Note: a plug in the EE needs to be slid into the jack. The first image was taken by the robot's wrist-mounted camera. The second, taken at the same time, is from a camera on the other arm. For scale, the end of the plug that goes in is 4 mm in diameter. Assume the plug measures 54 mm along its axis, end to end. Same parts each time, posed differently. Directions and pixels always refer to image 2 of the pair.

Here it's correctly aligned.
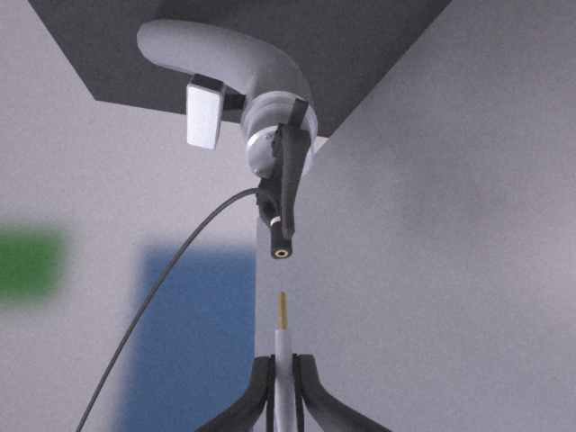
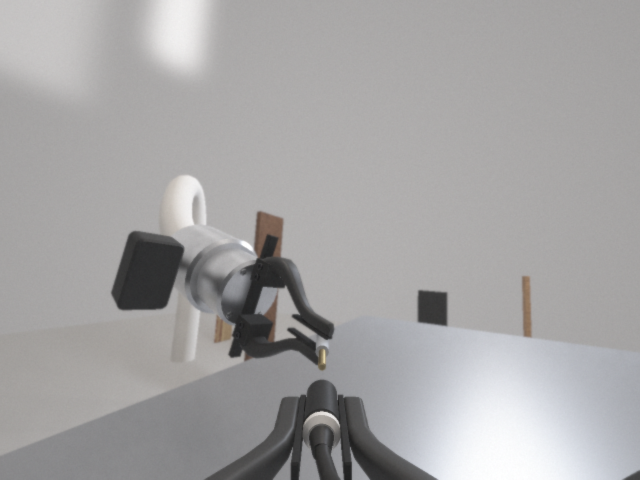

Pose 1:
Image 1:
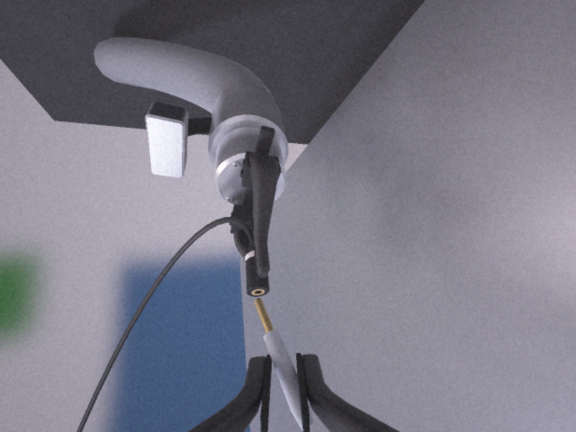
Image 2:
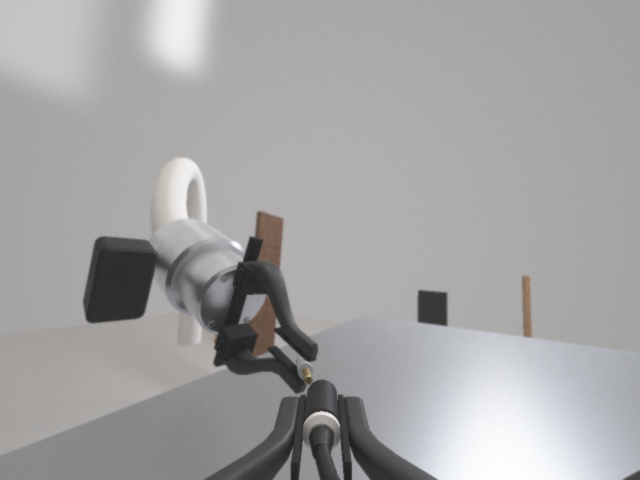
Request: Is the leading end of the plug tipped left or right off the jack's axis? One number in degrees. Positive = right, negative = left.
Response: 7
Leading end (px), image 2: [308, 380]
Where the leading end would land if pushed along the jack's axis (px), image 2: [307, 388]
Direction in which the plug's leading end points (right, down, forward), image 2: [0.13, -0.26, -0.96]
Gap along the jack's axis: 0.0066 m

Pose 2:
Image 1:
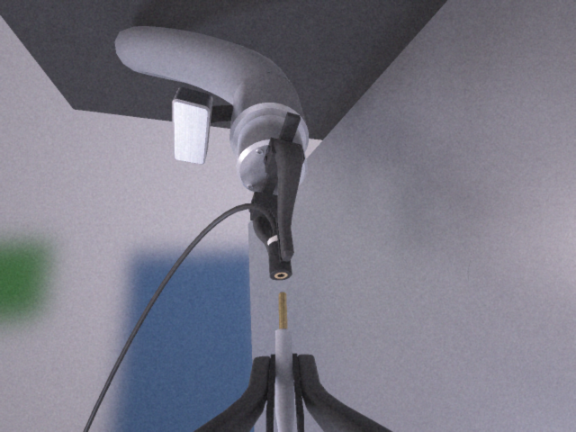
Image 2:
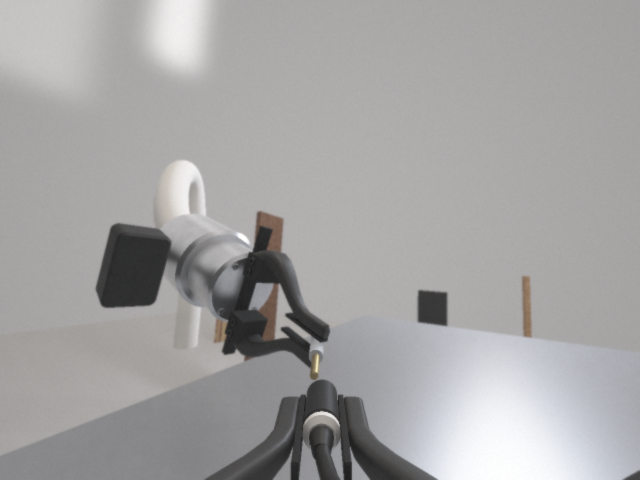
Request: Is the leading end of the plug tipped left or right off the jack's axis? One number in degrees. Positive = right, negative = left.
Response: -1
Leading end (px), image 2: [314, 376]
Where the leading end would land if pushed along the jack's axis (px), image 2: [313, 391]
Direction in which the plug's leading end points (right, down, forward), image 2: [-0.02, 0.06, -1.00]
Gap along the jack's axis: 0.0115 m
